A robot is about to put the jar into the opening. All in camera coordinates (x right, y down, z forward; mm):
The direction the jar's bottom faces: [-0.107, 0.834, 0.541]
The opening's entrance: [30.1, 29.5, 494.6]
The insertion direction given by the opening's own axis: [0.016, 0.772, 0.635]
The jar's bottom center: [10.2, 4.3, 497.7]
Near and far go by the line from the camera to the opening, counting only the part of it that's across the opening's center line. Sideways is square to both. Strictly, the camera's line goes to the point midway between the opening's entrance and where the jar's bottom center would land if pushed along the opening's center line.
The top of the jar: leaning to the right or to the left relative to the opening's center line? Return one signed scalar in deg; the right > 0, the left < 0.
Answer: 7
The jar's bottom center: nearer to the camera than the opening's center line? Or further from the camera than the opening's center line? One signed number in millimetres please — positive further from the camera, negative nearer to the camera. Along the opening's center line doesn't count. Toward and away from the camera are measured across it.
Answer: 17.6
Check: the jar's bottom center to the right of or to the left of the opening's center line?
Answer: left
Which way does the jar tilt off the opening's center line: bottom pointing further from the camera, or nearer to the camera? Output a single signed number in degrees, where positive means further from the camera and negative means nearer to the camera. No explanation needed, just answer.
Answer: -7
